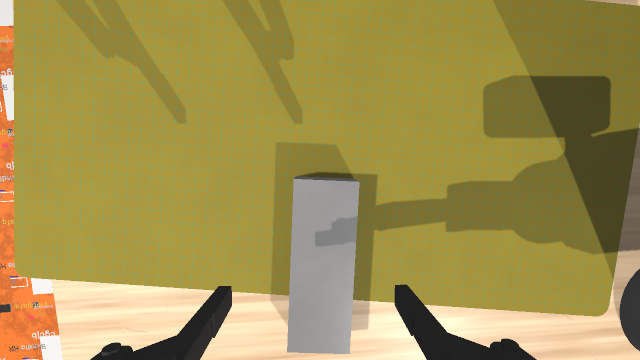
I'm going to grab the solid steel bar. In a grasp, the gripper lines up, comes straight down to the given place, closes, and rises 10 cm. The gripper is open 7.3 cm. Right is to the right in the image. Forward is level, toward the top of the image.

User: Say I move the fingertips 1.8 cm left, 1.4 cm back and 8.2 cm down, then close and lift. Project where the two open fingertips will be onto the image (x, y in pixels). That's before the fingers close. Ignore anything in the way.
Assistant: (239, 259) and (339, 259)

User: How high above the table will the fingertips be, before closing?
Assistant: 0.8 cm

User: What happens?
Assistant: A finger hits the solid steel bar on the way in.
